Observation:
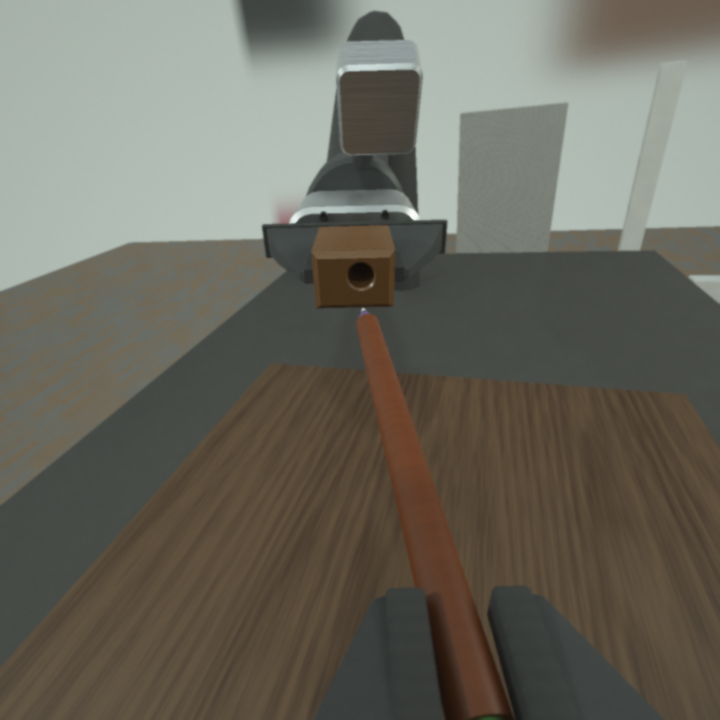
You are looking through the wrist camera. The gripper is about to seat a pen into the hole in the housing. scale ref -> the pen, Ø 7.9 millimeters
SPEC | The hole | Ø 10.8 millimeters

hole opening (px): (360,276)
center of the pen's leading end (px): (363,309)
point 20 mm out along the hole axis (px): (361,295)
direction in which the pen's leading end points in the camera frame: [-0.10, -0.49, 0.87]
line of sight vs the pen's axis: 23 degrees
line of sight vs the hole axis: 20 degrees
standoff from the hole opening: 18 mm
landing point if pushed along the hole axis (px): (362,291)
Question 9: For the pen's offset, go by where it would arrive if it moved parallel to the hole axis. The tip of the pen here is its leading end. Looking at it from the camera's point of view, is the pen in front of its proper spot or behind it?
behind
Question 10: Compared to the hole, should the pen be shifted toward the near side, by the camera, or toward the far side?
Toward the near side, 7 mm.
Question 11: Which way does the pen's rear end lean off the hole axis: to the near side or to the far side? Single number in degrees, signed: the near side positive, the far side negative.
1
